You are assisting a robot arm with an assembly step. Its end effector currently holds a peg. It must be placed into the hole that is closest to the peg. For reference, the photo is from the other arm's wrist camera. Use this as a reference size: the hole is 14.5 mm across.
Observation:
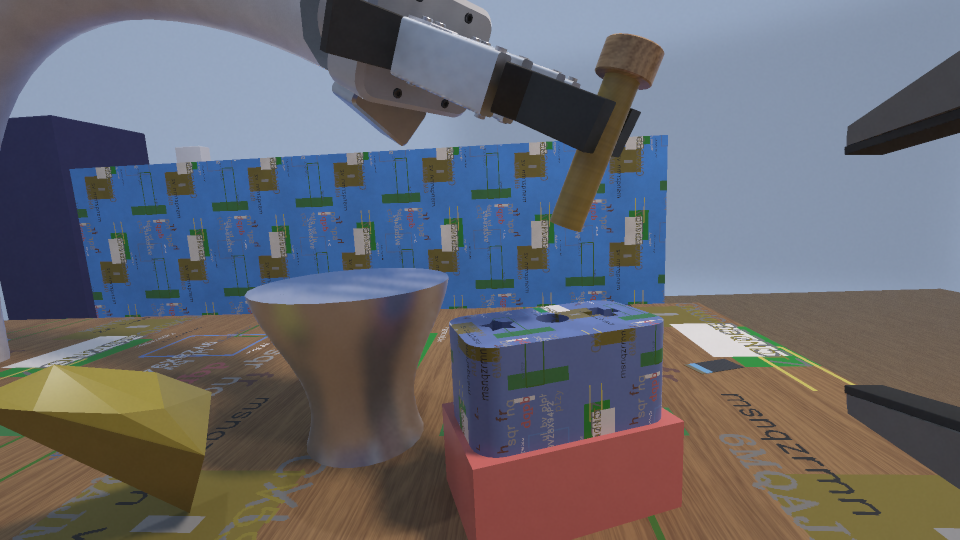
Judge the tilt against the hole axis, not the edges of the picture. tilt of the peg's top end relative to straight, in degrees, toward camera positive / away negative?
+2.7°
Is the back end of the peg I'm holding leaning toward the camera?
Yes.
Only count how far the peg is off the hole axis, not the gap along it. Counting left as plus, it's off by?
-6 mm
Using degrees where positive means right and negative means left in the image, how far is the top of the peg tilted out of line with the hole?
21.8°
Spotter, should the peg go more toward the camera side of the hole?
No
